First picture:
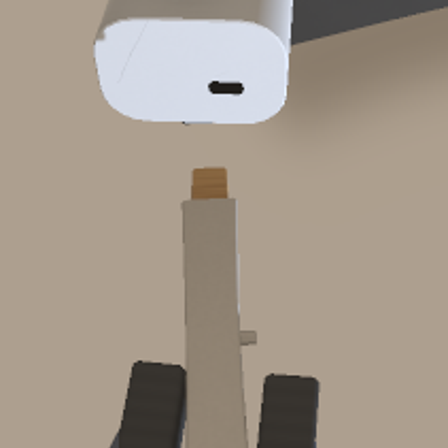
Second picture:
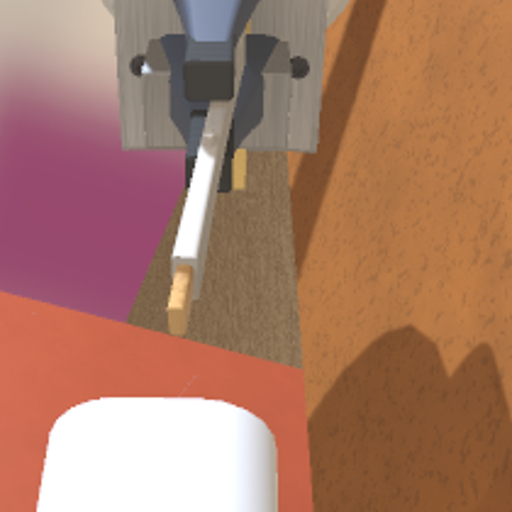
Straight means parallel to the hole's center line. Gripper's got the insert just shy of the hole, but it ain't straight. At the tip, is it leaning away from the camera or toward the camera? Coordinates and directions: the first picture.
Away
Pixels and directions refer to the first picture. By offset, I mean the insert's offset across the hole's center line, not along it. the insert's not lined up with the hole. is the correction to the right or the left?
to the right
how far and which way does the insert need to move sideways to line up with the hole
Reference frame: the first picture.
0.7 mm right
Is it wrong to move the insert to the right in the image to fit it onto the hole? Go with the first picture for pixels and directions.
No
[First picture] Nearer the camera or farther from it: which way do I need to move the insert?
Farther from it.
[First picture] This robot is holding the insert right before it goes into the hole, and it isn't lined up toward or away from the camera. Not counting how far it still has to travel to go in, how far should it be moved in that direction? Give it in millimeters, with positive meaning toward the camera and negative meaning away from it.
-3.0 mm
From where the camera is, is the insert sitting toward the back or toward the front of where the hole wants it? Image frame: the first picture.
front
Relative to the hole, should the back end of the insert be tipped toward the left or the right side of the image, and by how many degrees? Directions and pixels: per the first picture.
Toward the left side, 6 degrees
